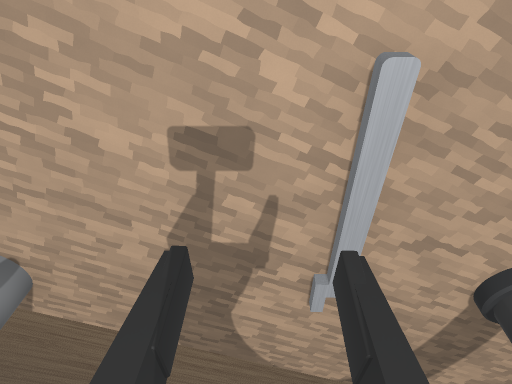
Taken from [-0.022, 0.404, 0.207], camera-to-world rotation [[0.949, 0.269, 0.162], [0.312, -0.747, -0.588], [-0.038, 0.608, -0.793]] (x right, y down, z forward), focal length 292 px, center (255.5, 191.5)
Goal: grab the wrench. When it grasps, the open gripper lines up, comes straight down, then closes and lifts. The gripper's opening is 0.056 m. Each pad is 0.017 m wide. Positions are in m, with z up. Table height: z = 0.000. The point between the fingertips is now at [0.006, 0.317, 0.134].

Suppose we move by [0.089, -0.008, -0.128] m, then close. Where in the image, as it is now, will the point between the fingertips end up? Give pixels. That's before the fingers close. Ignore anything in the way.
[368, 167]

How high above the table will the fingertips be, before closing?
0.006 m

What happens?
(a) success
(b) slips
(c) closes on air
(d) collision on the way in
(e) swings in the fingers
e

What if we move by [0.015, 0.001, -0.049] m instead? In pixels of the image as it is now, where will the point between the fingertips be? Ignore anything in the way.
[293, 195]

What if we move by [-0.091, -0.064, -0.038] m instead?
[75, 242]

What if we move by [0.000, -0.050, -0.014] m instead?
[232, 300]

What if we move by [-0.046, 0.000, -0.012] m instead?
[153, 212]

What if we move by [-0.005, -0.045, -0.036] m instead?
[230, 258]

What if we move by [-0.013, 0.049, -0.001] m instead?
[275, 148]

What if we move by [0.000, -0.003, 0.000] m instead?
[260, 268]

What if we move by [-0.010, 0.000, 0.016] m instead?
[233, 295]
